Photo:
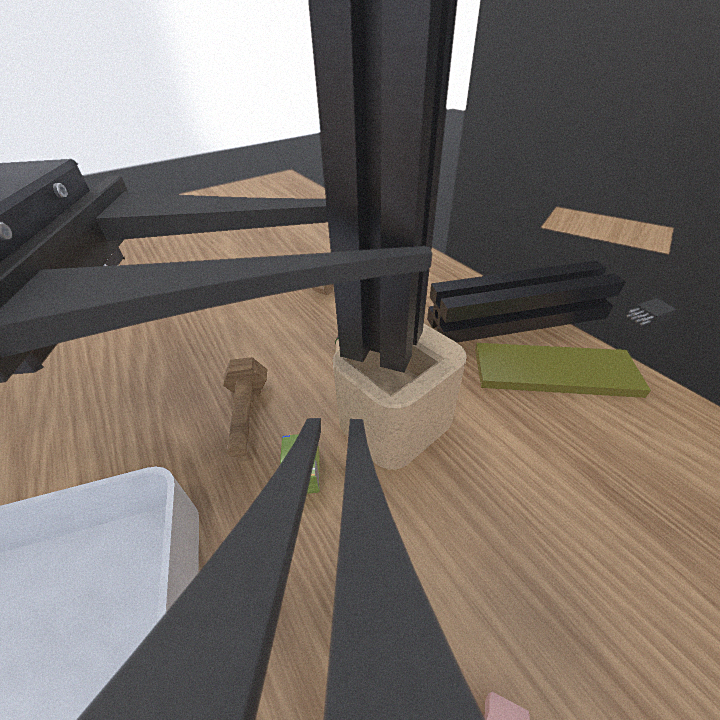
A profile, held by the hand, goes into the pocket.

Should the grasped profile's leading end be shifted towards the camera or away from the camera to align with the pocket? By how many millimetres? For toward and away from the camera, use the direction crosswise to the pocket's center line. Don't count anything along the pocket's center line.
4.7 mm towards
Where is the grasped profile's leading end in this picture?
(382, 343)
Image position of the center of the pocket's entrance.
(391, 357)
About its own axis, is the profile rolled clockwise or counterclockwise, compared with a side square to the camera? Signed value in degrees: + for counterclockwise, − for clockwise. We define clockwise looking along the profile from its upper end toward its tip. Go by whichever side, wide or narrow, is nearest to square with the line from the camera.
-19
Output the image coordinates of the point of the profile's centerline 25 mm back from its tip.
(383, 298)
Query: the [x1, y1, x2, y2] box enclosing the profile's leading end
[340, 318, 422, 372]
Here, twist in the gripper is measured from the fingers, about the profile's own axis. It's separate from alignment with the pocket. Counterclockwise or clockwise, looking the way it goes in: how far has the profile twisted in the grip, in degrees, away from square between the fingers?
clockwise, 28 degrees
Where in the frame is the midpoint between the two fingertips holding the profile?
(416, 229)
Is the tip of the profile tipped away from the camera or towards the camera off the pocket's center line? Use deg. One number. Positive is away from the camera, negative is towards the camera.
0
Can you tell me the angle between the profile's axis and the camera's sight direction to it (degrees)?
49
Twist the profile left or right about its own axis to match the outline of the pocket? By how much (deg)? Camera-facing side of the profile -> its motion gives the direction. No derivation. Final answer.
27 degrees left
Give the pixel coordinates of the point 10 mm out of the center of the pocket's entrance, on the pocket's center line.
(392, 340)
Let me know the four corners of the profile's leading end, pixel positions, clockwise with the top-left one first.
(364, 318), (422, 331), (404, 372), (340, 356)
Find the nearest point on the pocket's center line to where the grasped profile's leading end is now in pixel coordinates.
(391, 350)
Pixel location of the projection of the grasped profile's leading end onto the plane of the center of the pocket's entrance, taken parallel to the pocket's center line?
(382, 350)
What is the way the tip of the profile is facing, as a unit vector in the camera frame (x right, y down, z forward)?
[0.03, 0.73, 0.68]
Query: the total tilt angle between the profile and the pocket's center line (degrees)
0
